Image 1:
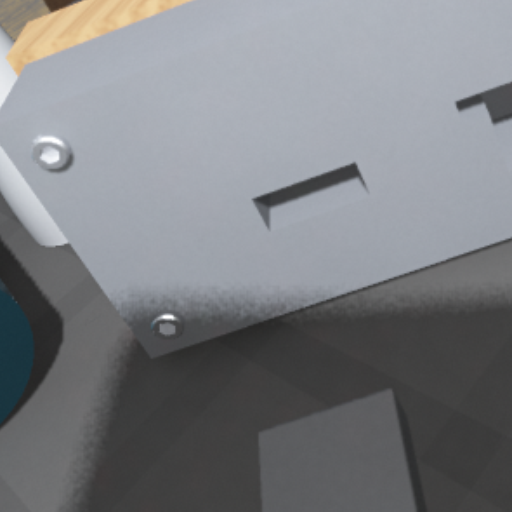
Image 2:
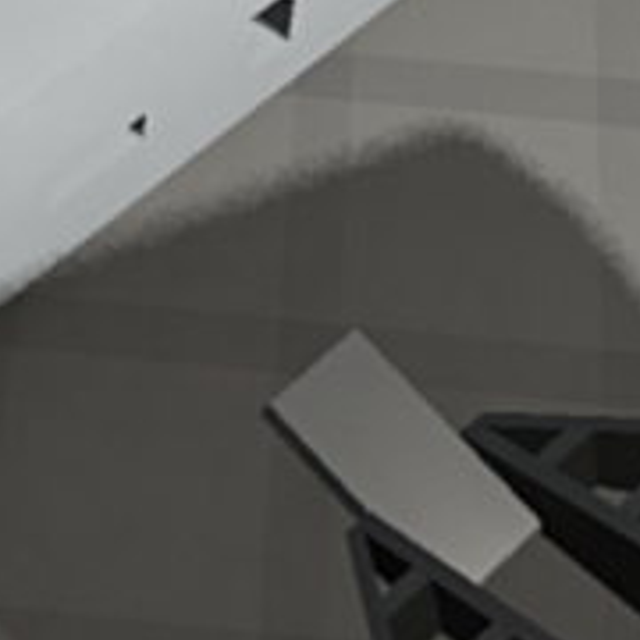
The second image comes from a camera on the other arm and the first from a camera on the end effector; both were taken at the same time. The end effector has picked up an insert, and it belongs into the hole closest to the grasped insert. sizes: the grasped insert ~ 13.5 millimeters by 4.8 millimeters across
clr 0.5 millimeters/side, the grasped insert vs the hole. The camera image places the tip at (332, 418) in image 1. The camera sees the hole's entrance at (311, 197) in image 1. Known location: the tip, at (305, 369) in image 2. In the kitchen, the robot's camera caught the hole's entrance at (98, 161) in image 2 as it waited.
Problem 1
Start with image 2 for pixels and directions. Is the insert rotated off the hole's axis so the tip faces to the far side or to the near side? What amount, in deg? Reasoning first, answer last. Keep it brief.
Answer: If it were straight, the insert would be seen about 77° from end-on
It's seen about 84° from end-on
Its back end leans 84 - 77 = 7° to the far side, so its tip points to the near side
=> near side, 7°
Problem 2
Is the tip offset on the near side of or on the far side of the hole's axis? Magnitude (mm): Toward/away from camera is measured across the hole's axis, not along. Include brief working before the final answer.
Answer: Image 2: tip at (305, 369), hole at (98, 161)
Image 1: tip at (332, 418), hole at (311, 197)
Let g be the gap along the axis, d the offset away from image 2's camera, and s the offset to the right in image 2
s ≈ 0.0 mm
In image 2 it looks 32.5 mm out along the axis: 0.93 g + 0.36 d = 32.5
In image 1 it looks 0.8 mm across the axis (right is positive): 0.64 d + 0.77 s = 0.8
Solving: g = 34.5 mm, d = 1.2 mm
=> far side, 1.2 mm
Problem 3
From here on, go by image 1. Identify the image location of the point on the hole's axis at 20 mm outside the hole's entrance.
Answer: (317, 305)
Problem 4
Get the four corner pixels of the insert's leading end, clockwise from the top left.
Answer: (265, 428), (387, 388), (398, 408), (280, 447)
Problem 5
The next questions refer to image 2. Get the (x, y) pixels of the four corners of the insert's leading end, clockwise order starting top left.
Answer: (268, 398), (348, 329), (341, 340), (262, 408)
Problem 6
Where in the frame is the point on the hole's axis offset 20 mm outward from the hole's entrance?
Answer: (214, 278)
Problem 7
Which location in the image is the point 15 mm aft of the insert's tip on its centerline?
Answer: (399, 469)
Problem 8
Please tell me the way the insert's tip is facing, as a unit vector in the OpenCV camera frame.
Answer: [-0.67, -0.71, 0.24]
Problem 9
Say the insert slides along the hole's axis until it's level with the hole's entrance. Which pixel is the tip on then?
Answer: (100, 163)
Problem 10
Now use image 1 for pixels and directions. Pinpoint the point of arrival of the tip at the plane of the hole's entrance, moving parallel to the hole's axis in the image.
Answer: (317, 202)
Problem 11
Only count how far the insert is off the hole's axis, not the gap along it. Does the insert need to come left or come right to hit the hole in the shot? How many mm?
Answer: Left, 0.8 mm
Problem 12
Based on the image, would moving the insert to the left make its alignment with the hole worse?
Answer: No
